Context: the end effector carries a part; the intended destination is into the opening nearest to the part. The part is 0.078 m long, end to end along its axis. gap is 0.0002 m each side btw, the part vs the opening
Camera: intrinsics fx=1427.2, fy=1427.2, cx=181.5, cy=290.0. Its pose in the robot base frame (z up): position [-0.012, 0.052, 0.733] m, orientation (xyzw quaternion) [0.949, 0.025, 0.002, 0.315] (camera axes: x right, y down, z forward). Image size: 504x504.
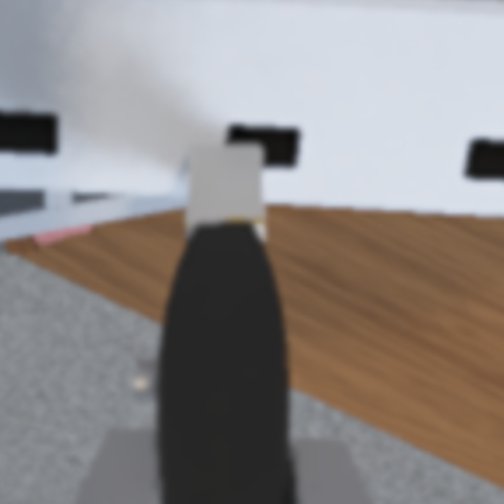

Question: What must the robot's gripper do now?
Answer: Twist the part 5° clockwise, as seen from its tail end. Move the part 4.4 mm to the right and 2.2 mm nearer to the camera. Then guide it straight in.
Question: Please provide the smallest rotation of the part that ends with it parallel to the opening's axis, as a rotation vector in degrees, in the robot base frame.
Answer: [-1, 0, 0]
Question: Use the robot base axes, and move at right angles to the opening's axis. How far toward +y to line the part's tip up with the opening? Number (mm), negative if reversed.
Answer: 2.6
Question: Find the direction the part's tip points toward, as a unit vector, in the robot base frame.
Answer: [0.02, -0.05, -1.00]
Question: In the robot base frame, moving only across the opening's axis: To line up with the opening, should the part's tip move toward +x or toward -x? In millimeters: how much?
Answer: 4.2 mm +x
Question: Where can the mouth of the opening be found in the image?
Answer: (262, 146)
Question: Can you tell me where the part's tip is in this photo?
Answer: (225, 164)
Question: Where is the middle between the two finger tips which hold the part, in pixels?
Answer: (224, 466)
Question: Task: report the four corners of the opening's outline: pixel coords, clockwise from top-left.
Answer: (226, 122), (303, 126), (298, 171), (222, 166)
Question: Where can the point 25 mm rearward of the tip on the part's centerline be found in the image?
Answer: (225, 279)
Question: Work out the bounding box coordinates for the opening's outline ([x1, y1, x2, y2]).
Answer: [222, 122, 303, 171]
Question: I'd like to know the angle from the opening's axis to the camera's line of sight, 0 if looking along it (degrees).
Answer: 28
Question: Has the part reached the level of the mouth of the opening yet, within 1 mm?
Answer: Yes
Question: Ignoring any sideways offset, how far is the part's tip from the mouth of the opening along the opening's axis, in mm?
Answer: 0.2 mm
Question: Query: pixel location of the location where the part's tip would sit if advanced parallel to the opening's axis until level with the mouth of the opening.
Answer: (225, 163)
